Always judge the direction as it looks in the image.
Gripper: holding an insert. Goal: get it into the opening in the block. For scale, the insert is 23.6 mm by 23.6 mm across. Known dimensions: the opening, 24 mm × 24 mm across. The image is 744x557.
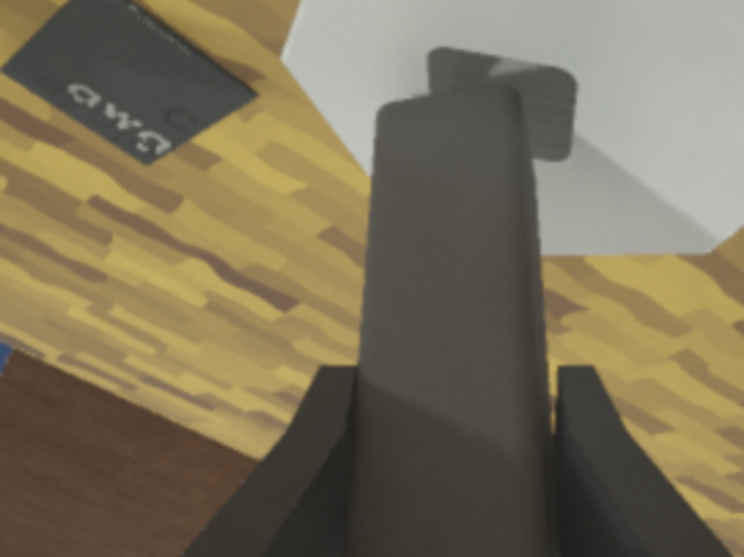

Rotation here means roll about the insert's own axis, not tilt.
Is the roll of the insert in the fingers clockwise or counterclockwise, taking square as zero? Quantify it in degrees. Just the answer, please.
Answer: 11° counterclockwise
